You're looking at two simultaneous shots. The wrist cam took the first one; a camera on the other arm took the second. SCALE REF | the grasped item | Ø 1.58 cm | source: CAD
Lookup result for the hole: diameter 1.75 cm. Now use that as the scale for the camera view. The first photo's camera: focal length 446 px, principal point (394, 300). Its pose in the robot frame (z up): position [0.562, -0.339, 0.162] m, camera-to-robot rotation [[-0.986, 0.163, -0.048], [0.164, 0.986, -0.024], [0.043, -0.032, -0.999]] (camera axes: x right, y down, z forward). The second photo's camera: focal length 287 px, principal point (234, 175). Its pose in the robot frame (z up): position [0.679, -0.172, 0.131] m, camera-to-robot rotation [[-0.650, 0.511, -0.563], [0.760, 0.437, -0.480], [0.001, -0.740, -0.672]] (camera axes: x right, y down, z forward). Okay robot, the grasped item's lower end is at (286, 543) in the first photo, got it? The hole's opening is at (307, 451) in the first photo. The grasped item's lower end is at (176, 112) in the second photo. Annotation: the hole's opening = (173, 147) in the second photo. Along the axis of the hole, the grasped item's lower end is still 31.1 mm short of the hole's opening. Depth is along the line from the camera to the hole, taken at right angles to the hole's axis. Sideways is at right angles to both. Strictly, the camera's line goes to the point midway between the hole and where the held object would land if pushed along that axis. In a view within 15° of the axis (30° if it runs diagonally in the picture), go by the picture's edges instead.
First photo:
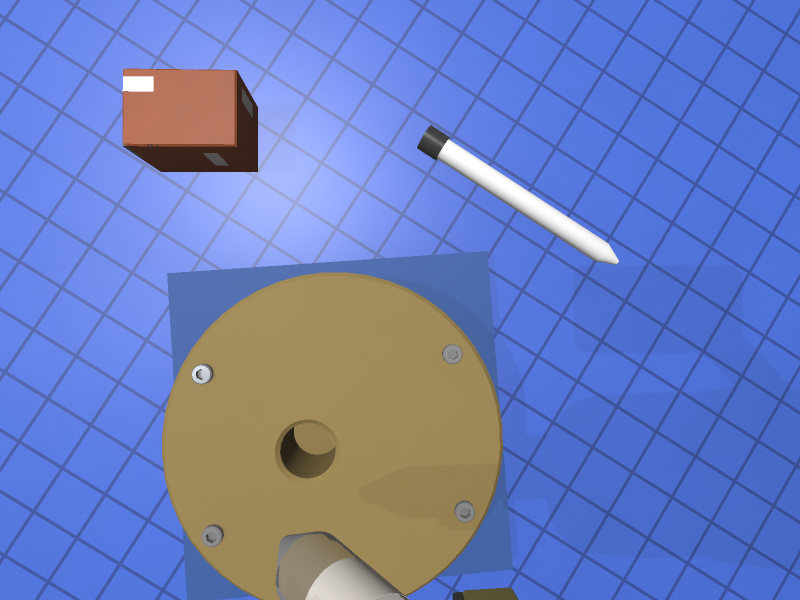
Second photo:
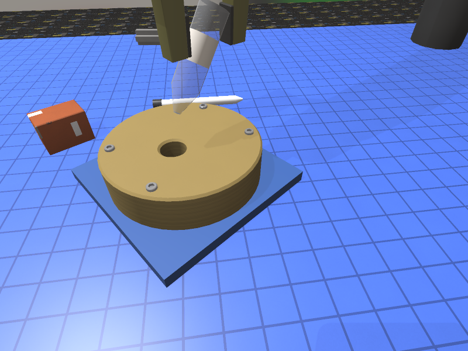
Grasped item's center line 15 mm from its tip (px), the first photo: (312, 571)
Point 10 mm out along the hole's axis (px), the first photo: (302, 462)
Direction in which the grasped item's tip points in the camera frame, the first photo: [-0.57, 0.05, 0.82]
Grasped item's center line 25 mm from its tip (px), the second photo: (192, 68)
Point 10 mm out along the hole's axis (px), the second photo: (170, 134)
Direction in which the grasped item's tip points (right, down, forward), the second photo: [-0.39, 0.87, 0.30]
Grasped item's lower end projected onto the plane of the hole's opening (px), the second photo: (183, 156)
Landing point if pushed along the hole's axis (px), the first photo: (306, 492)
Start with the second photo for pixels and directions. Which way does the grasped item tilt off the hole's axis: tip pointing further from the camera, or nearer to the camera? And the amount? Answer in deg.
17° nearer
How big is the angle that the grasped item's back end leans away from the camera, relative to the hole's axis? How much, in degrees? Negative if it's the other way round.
17
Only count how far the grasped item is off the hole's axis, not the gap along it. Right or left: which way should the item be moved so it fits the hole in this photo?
left
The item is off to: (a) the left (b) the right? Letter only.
b
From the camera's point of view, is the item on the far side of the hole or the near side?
The near side
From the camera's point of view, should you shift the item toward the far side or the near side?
The far side
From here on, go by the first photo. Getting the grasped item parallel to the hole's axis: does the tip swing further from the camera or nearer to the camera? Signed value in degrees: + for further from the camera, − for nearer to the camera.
-15
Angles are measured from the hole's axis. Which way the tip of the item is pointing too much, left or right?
It points too much to the left.
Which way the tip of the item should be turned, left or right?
It should be turned to the right.
